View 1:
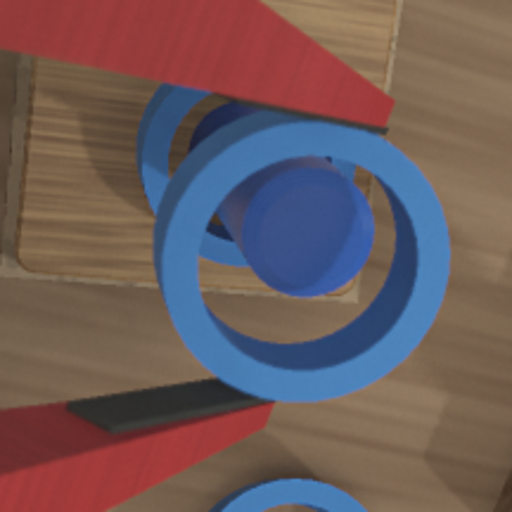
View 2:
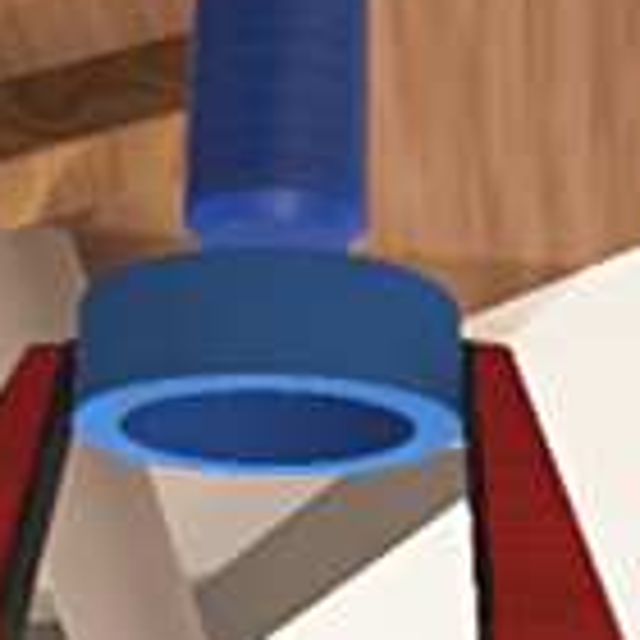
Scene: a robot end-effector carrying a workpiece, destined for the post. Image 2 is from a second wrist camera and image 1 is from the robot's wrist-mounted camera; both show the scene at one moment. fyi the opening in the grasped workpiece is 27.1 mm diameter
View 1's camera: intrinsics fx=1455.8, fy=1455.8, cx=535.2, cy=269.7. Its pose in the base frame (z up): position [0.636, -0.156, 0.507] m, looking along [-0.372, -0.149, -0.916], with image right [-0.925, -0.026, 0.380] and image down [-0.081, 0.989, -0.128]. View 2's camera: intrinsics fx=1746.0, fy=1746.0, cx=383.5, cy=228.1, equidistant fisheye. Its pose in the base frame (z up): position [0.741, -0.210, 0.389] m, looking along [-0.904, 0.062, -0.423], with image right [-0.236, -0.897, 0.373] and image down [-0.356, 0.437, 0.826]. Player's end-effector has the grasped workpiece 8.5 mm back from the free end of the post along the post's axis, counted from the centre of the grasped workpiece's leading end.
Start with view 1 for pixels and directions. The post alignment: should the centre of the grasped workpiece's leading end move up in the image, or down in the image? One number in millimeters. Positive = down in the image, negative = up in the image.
1.6
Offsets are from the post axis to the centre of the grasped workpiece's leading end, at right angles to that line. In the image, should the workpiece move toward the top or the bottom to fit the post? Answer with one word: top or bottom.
bottom
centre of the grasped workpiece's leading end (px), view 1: (293, 243)
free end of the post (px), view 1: (312, 236)
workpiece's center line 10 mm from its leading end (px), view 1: (308, 262)
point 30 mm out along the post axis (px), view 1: (364, 298)
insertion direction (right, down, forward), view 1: [-0.34, -0.26, 0.90]
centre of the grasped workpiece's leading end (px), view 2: (269, 313)
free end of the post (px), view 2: (275, 244)
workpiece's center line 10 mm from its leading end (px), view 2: (267, 417)
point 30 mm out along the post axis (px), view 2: (269, 552)
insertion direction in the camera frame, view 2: [0.00, -0.93, 0.37]
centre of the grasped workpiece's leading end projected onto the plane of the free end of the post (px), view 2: (271, 227)
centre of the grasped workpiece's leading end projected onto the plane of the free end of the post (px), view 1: (281, 227)
